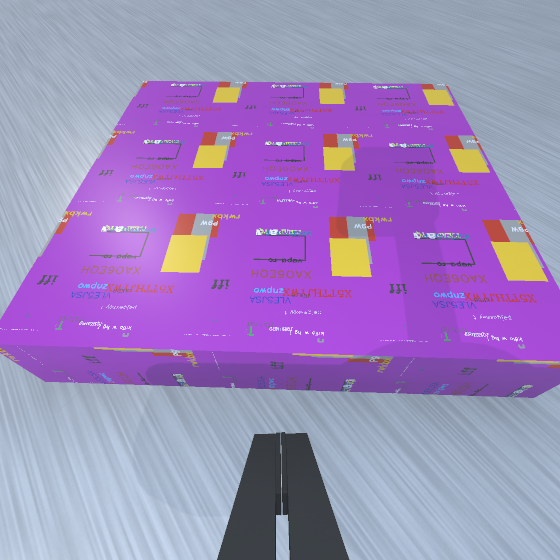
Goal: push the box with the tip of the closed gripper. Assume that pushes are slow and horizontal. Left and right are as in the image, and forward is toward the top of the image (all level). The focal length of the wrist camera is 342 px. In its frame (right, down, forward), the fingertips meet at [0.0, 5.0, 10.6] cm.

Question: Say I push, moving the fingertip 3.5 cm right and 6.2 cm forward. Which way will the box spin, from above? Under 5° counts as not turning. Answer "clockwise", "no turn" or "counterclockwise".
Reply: counterclockwise
